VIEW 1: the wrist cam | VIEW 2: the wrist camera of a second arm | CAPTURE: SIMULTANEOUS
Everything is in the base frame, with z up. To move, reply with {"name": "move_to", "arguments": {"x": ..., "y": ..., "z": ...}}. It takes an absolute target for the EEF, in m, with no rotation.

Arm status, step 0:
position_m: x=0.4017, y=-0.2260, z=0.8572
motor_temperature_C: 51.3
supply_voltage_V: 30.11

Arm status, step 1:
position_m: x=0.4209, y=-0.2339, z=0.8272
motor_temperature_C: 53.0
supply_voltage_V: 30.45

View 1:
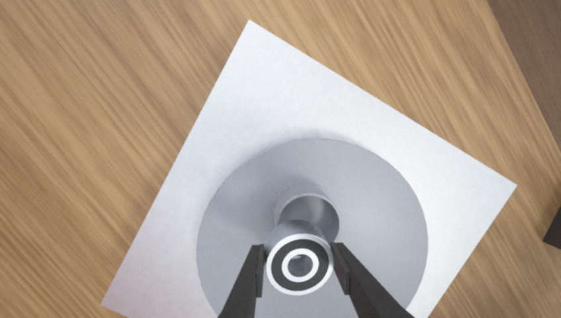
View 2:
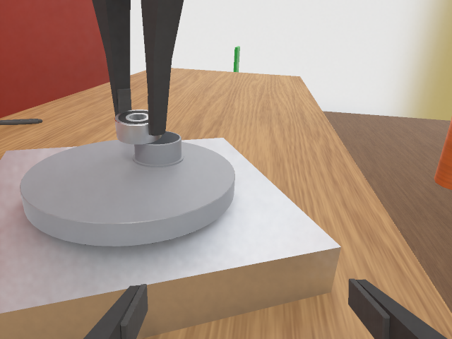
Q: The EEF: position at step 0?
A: x=0.4017, y=-0.2260, z=0.8572

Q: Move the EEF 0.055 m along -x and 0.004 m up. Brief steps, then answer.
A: Now at x=0.4209, y=-0.2339, z=0.8272
Move by x=-0.0550, y=0.0000, z=0.0040
x: 0.4209 - 0.0550 = 0.3659
y: -0.2339 + 0.0000 = -0.2339
z: 0.8272 + 0.0040 = 0.8312
=> {"name": "move_to", "arguments": {"x": 0.3659, "y": -0.2339, "z": 0.8312}}

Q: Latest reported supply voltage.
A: 30.45 V
